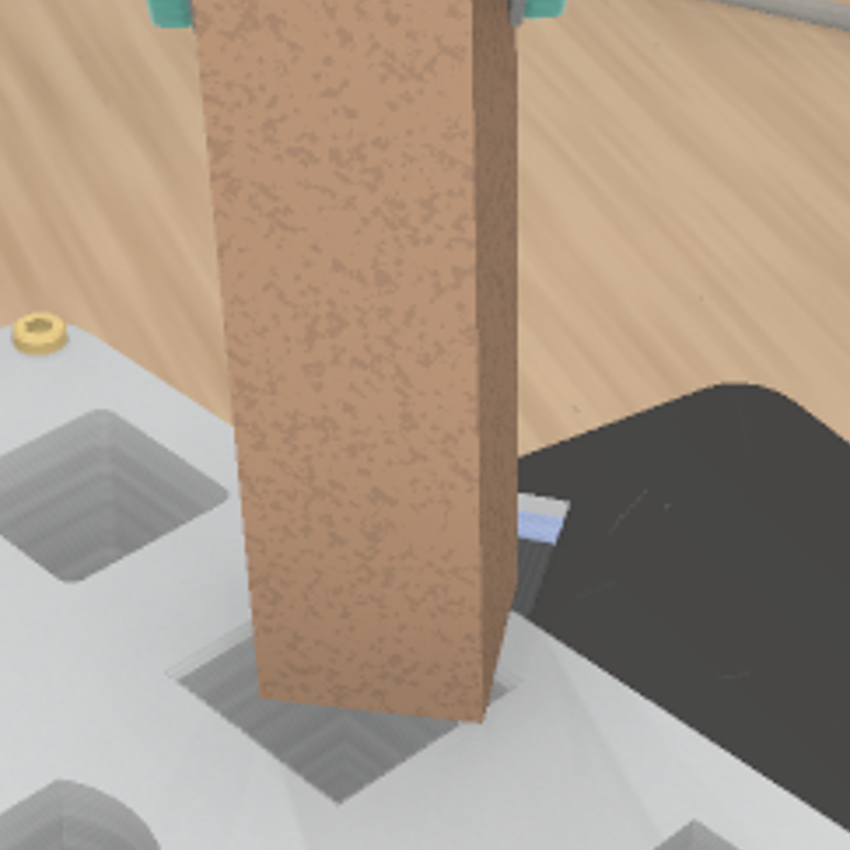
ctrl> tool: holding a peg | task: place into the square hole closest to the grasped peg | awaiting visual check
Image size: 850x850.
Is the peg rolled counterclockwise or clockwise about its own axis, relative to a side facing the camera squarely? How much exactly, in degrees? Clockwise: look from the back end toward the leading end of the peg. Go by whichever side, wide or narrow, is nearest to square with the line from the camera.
clockwise, 13 deg
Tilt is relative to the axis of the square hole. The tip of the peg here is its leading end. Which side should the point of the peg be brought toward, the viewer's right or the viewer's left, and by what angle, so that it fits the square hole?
The viewer's left, 3°
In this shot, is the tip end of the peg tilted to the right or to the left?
It's tilted to the right.
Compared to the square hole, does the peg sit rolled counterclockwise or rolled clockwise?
counterclockwise
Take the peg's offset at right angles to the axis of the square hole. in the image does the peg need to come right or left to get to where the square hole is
left
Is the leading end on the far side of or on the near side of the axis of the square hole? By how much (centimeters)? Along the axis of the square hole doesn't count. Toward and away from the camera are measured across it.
far side, 0.5 cm
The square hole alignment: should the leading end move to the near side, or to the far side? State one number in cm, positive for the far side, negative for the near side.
-0.5
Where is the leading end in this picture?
[392, 635]
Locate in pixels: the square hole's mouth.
[343, 676]
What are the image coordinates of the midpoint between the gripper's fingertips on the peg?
[357, 3]
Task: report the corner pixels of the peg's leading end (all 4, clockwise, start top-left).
[309, 555], [518, 576], [482, 723], [259, 698]
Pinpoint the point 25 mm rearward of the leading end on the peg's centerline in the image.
[382, 430]
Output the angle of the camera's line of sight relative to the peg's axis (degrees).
48 deg
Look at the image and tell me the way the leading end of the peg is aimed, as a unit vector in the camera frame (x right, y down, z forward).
[0.05, 0.79, 0.61]
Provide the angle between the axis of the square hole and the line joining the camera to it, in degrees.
48 deg
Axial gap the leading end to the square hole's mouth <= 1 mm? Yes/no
yes
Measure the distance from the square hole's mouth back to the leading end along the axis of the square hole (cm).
0.1 cm
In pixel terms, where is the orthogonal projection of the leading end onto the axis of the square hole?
[343, 669]
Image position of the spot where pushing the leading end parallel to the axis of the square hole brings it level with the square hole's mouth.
[392, 643]
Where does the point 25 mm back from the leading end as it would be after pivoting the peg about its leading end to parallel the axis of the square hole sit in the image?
[398, 429]
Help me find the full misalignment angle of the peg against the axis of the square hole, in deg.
3 deg
